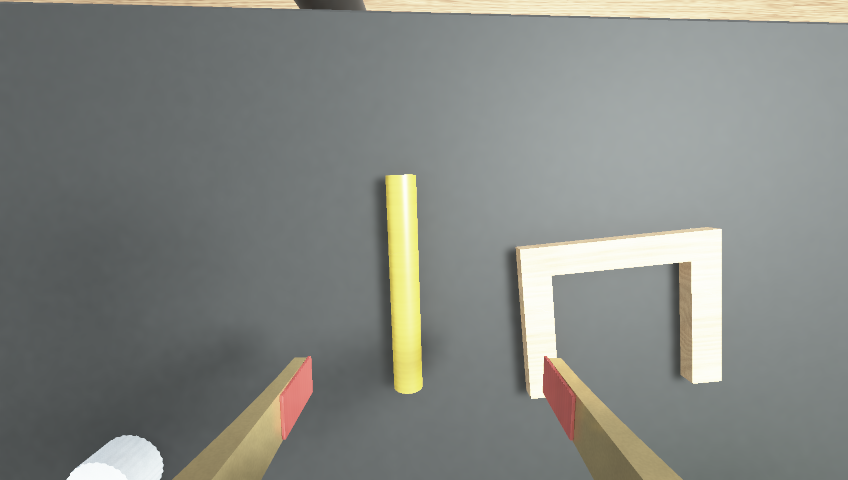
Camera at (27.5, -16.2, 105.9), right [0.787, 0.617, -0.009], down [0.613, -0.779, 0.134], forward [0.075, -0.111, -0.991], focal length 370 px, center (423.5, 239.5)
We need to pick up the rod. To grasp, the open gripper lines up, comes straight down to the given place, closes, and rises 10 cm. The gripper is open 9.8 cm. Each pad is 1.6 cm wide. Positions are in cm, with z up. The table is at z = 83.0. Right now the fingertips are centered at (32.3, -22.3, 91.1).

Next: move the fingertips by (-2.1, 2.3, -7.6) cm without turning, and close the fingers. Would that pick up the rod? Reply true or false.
true
